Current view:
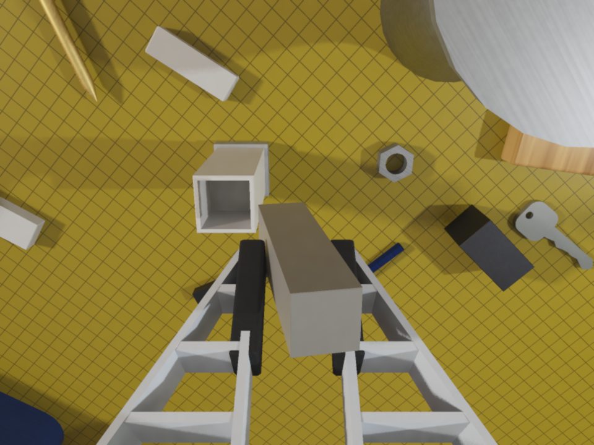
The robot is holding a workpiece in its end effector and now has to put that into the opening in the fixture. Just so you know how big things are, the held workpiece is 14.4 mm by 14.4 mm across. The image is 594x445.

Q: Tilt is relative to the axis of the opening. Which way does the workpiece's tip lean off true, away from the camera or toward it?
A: Away
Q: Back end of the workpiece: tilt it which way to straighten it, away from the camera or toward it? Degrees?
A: Away from the camera, 4°
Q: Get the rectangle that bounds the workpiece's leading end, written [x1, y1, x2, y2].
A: [257, 201, 303, 247]
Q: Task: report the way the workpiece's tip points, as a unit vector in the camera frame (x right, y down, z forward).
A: [-0.18, -0.32, 0.93]
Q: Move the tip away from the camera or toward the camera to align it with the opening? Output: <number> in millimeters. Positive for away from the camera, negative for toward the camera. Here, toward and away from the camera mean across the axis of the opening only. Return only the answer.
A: 8
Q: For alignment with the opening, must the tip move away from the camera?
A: Yes
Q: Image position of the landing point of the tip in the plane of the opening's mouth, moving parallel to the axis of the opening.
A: (283, 200)
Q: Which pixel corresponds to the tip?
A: (281, 224)
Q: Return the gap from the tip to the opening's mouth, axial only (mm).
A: 27
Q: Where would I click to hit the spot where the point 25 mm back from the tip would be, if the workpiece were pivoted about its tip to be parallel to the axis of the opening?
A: (278, 256)
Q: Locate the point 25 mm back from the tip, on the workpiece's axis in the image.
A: (295, 255)
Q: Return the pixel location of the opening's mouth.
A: (224, 205)
